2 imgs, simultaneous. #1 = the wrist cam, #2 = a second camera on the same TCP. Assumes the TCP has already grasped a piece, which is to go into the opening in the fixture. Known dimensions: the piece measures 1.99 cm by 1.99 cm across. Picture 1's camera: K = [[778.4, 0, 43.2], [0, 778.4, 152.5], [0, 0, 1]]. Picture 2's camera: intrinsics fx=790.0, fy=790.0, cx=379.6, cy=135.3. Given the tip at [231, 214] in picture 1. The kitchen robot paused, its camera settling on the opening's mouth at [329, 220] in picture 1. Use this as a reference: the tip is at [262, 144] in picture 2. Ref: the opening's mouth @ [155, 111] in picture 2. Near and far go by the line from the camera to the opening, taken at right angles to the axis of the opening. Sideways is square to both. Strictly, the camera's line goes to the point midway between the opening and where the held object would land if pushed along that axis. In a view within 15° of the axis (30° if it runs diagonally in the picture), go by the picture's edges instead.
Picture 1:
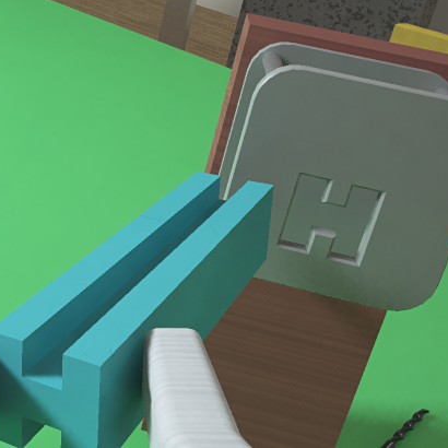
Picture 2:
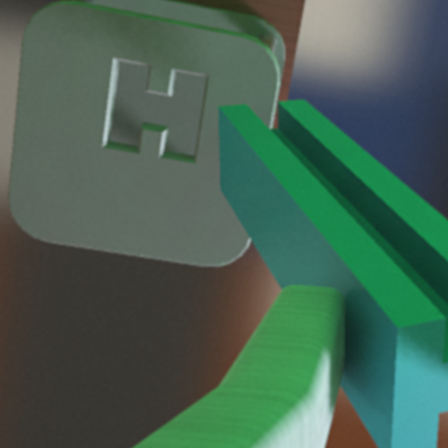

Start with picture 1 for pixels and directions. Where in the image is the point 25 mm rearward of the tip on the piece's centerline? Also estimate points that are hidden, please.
[197, 248]
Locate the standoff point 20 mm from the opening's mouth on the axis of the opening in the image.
[341, 253]
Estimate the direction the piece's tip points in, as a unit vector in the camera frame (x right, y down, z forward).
[0.51, -0.24, 0.82]
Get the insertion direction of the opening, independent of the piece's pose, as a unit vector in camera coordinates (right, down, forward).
[0.20, -0.32, 0.93]
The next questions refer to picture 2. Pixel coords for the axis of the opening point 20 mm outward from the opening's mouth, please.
[137, 134]
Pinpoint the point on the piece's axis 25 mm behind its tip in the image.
[295, 183]
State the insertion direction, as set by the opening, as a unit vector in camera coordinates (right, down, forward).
[-0.07, -0.28, 0.96]
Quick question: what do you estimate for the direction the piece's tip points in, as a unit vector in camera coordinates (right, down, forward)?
[-0.40, -0.30, 0.87]
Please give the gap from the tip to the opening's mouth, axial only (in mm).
11.8
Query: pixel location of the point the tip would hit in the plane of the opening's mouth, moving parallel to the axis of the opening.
[265, 130]
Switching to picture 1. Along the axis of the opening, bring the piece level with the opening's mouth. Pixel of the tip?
[230, 197]
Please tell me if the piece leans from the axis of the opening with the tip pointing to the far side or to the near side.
far side
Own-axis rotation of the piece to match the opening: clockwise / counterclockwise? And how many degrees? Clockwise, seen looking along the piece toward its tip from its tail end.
10° clockwise
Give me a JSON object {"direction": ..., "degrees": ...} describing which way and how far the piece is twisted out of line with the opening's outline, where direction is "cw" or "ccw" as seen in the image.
{"direction": "ccw", "degrees": 10}
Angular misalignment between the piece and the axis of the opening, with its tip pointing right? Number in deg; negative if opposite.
18
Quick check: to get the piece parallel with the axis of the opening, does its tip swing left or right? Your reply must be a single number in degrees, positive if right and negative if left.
-18
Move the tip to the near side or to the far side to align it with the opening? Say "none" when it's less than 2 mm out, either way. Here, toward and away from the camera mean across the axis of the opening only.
far side
